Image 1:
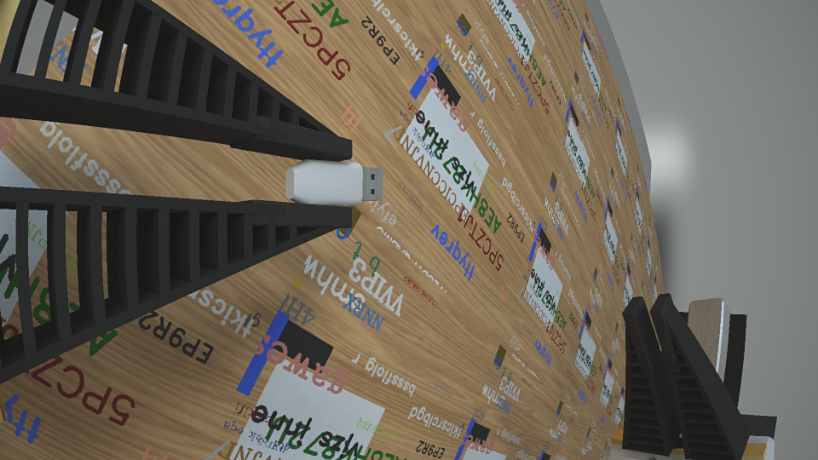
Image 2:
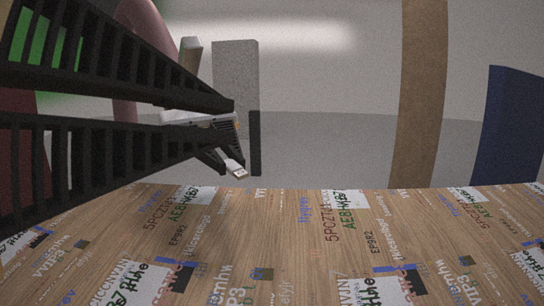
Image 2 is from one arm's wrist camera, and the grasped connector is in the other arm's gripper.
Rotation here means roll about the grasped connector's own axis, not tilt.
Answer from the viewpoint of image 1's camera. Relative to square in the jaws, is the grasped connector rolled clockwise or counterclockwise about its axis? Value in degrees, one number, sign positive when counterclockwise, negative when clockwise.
-6
